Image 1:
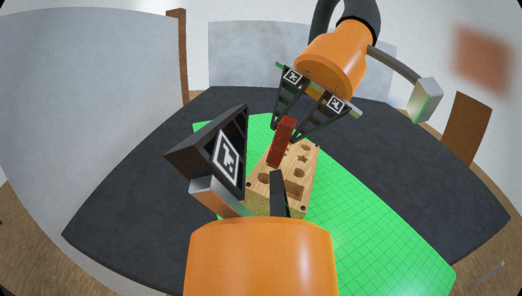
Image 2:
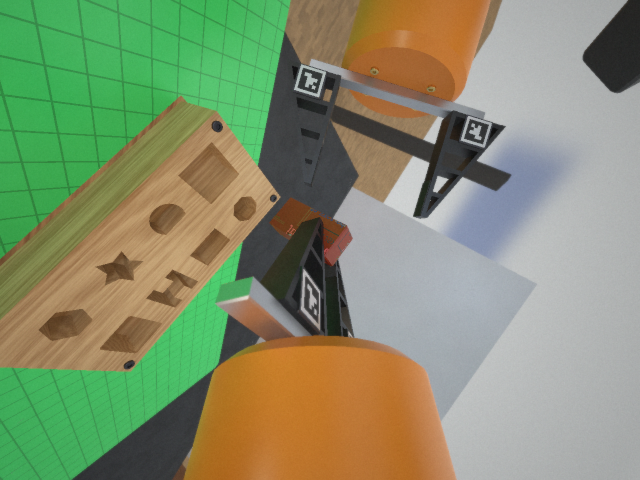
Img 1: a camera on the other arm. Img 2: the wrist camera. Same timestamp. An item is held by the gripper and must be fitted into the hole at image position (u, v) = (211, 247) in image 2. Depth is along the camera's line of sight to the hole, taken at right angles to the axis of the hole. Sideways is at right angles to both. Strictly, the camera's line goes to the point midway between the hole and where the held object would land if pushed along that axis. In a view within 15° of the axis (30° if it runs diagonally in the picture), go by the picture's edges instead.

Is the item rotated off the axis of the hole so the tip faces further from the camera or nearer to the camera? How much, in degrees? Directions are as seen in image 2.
0°
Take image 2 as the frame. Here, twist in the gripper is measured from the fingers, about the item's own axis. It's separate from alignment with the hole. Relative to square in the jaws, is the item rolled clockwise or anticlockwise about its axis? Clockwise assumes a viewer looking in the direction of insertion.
Anticlockwise
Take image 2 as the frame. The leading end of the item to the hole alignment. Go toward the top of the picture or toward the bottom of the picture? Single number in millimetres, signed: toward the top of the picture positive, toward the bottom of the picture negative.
-44.4
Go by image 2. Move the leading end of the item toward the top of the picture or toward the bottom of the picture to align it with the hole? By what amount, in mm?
Down, 44.4 mm
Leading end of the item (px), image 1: (274, 159)
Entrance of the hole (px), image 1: (273, 162)
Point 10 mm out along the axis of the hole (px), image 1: (275, 156)
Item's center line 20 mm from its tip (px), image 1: (280, 143)
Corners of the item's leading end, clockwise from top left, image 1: (272, 152), (282, 157), (277, 167), (266, 162)
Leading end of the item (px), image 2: (284, 215)
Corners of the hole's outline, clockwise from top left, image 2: (214, 228), (230, 239), (207, 265), (189, 255)
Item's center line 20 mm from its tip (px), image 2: (306, 228)
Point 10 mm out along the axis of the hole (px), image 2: (218, 254)
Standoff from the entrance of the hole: 36.9 mm
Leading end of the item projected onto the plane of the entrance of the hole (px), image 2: (250, 196)
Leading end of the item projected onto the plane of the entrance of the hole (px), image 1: (265, 184)
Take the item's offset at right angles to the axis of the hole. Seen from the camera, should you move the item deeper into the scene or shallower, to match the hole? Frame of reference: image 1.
Deeper
